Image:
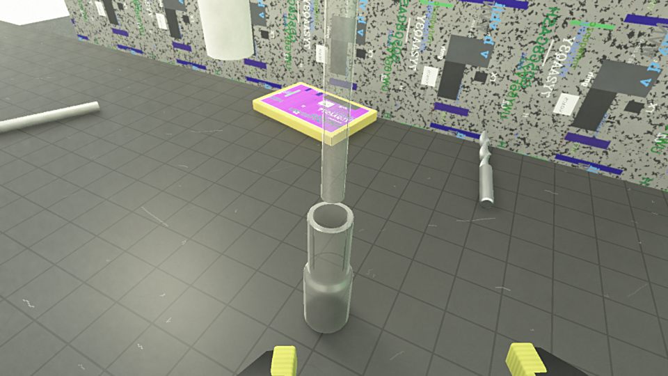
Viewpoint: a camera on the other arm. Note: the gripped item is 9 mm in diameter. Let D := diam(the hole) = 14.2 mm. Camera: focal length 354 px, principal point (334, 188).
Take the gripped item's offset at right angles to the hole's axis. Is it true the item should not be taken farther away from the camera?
Yes
